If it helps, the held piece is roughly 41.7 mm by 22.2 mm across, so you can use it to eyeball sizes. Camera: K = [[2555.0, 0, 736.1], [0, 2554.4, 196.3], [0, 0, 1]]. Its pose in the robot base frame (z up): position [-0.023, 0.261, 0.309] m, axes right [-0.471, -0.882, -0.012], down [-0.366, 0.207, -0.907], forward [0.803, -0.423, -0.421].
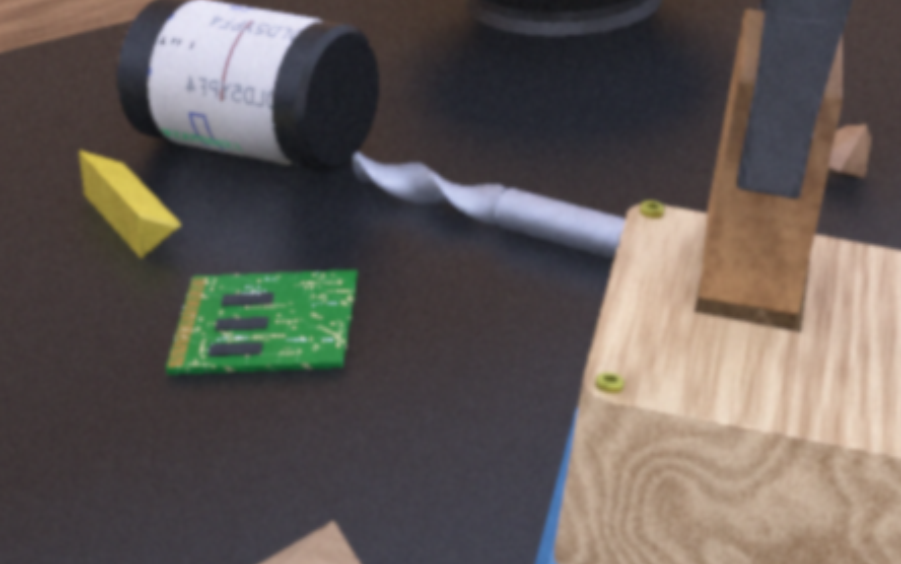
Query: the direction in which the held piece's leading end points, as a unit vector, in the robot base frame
[0.09, 0.15, -0.98]
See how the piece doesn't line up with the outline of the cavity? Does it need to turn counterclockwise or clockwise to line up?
clockwise
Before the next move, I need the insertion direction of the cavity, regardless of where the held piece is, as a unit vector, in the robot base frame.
[0.10, 0.16, -0.98]
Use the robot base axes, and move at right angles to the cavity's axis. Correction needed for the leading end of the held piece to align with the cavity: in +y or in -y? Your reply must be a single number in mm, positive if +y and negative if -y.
-1.2
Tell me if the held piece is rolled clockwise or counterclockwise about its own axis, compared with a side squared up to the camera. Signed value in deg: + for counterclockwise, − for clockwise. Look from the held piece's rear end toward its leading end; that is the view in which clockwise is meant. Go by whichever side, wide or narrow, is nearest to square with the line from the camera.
3
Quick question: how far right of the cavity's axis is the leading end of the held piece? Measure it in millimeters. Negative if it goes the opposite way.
-1.4
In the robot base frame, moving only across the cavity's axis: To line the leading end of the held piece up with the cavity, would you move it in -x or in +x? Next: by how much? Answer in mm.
-x, 0.7 mm
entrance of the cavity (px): (754, 278)
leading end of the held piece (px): (750, 265)
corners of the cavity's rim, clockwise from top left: (710, 226), (811, 245), (801, 333), (693, 312)
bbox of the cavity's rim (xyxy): [693, 226, 811, 333]
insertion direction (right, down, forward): [-0.17, 0.89, 0.43]
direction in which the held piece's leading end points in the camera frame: [-0.17, 0.89, 0.42]
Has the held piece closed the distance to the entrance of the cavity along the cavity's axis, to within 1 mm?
no
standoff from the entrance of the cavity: 2.9 mm
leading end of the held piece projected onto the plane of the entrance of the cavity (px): (748, 276)
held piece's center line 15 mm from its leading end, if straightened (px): (762, 206)
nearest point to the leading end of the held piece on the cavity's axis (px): (756, 266)
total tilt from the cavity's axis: 0°
